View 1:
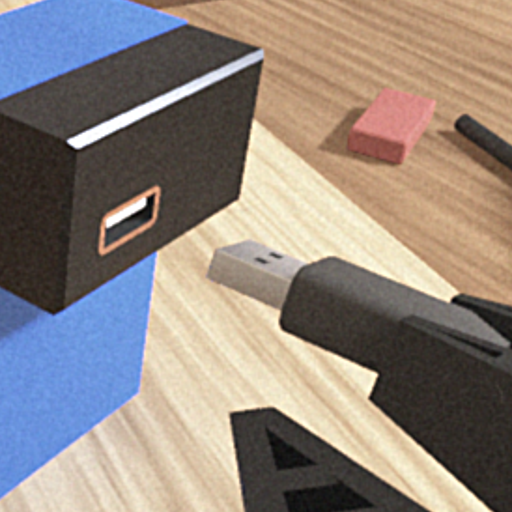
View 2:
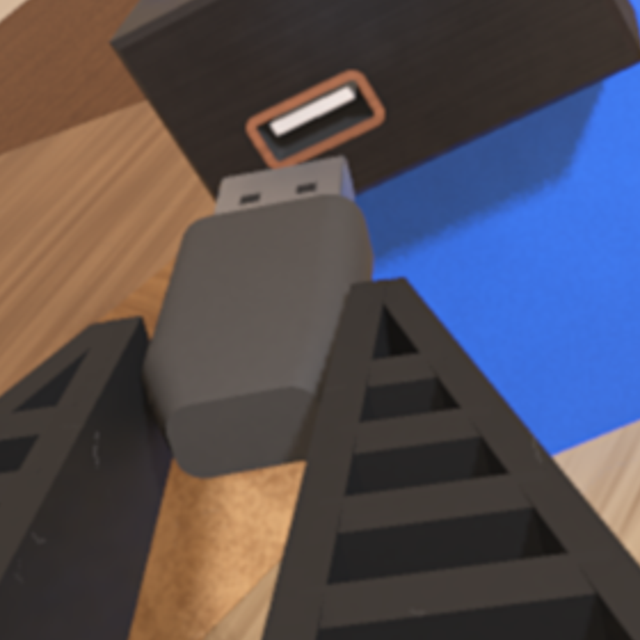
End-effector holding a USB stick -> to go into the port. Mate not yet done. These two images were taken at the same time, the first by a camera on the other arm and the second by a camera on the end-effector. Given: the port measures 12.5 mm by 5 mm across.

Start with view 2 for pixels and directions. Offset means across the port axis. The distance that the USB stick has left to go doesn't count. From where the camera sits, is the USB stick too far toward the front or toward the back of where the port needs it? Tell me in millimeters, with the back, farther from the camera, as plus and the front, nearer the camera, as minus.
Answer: -1 mm

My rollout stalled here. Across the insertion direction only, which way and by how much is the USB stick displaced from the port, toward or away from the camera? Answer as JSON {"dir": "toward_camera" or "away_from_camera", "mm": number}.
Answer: {"dir": "toward_camera", "mm": 1}

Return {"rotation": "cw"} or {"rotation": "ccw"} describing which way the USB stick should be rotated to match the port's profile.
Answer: {"rotation": "ccw"}

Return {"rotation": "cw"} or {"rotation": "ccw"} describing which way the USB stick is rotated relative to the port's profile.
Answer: {"rotation": "cw"}

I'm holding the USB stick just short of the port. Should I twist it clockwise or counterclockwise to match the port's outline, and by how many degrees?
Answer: Counterclockwise, 17 degrees.

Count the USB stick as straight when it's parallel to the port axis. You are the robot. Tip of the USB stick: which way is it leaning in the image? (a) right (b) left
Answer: b

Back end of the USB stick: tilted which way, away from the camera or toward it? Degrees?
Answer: Toward the camera, 2°
